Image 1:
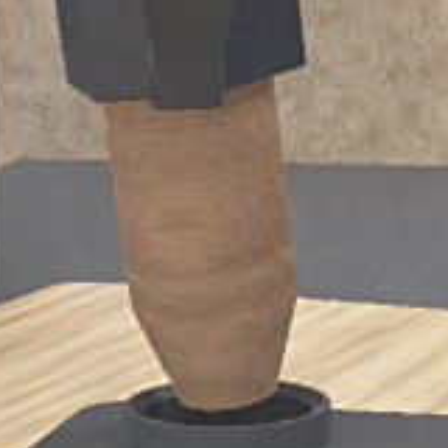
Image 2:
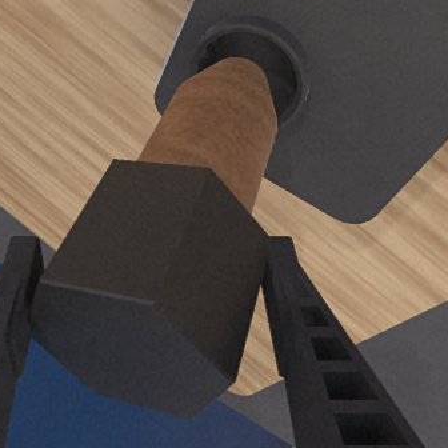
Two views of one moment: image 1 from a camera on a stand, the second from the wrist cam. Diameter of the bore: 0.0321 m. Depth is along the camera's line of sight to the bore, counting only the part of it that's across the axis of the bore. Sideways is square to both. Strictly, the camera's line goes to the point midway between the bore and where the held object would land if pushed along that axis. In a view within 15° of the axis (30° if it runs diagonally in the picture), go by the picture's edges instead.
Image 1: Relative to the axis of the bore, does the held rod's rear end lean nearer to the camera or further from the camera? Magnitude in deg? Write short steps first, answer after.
If it were straight, the held rod would be seen about 76° from end-on
It's seen about 72° from end-on
Its rear end leans 76 - 72 = 4° nearer to the camera, so its leading end points further from the camera
So: Nearer, 4°
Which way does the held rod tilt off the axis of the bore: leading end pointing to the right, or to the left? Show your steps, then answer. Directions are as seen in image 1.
Leading end at (228, 393)
50 mm back along its center line: (192, 129)
If it were straight, that would be at (223, 124)
The difference has a component of 30.1 px to the left
At about 5.56 px/mm, that's 30.1 / 5.56 = 5.4 mm
Its rear end leans asin(5.4 / 50) = 6° that way, so its leading end points to the right
So: Right
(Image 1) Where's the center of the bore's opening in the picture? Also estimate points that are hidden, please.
(227, 402)
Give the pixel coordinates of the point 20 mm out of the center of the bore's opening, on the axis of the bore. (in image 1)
(224, 296)
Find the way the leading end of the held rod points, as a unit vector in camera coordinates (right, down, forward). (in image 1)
[0.12, 0.95, 0.29]
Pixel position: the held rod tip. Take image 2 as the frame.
(238, 82)
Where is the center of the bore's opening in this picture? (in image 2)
(243, 82)
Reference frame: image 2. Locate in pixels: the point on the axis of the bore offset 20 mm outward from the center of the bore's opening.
(224, 113)
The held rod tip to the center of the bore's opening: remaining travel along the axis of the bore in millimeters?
1.3 mm
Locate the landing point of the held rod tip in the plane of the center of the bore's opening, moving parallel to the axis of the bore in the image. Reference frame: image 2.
(239, 80)
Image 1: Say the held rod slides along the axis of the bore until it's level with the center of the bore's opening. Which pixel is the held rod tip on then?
(228, 400)
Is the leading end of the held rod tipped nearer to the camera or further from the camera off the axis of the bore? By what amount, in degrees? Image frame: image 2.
Nearer, 5°
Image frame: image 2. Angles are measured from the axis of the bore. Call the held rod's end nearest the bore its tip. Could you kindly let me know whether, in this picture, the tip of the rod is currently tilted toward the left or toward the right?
The tip is tilted toward the left.
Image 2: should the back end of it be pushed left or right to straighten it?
left
